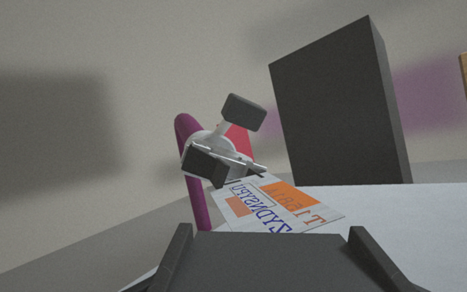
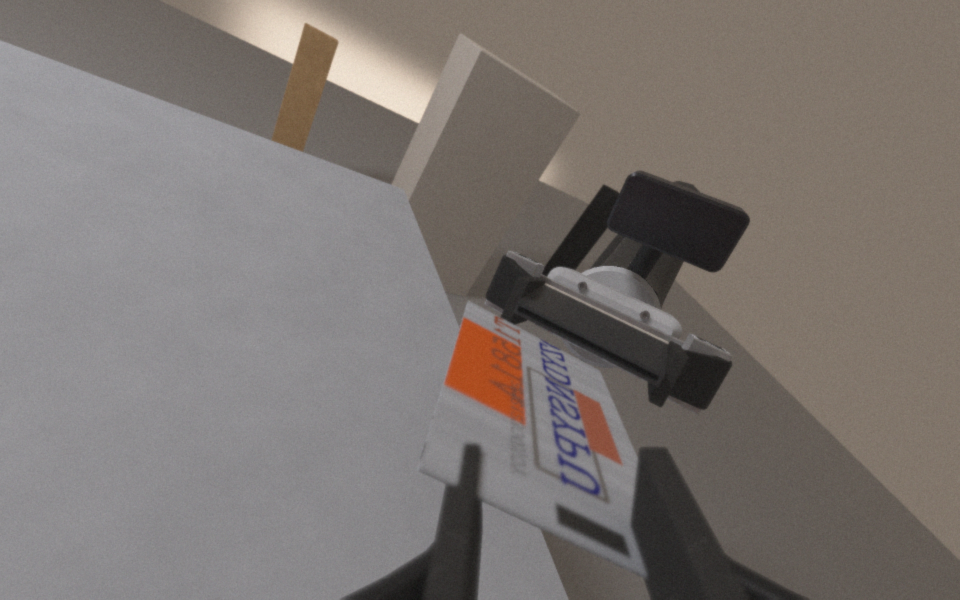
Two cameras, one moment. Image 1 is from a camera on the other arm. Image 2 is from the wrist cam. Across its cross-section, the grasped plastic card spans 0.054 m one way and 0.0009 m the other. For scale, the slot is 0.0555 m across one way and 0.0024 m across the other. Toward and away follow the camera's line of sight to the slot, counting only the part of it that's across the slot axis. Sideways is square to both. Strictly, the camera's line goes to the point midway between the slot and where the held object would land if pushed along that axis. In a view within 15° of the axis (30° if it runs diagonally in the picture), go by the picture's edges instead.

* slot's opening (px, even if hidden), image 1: [267, 238]
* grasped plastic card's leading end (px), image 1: [299, 233]
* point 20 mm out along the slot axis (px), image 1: [263, 217]
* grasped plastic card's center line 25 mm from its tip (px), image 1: [273, 210]
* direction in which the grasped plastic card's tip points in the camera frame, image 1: [0.33, 0.15, -0.93]
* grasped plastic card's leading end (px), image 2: [534, 337]
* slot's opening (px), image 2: [584, 342]
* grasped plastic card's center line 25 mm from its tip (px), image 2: [539, 369]
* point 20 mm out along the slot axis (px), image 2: [571, 360]
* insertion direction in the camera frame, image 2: [0.40, -0.22, 0.89]
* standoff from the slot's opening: 10.2 mm
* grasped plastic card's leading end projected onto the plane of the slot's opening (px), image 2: [543, 329]
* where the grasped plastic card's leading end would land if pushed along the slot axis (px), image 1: [305, 245]

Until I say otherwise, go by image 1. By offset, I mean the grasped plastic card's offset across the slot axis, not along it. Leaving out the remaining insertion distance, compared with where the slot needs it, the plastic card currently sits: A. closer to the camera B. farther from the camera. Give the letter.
B

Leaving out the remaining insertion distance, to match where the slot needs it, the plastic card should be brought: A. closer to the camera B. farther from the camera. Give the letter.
A

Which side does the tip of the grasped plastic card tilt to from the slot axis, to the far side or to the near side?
far side

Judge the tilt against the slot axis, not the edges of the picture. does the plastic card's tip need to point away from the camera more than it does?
no

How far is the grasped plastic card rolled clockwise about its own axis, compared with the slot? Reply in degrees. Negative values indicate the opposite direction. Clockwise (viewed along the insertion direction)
8.7

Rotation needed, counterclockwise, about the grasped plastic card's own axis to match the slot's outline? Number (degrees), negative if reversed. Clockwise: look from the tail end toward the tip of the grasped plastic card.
8.7

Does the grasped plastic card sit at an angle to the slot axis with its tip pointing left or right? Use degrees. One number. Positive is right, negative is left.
18.7

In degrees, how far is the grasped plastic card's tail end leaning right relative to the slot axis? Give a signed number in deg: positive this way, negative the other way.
-18.7

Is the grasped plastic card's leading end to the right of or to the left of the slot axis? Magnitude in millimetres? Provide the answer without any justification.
13.7 mm right

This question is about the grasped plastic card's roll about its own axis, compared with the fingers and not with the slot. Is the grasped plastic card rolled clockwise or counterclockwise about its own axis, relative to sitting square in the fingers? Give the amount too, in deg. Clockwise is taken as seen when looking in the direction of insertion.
29.5 degrees clockwise

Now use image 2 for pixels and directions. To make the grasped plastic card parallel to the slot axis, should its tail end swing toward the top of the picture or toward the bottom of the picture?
up

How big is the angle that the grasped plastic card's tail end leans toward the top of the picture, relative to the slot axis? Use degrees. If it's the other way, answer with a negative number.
-4.4
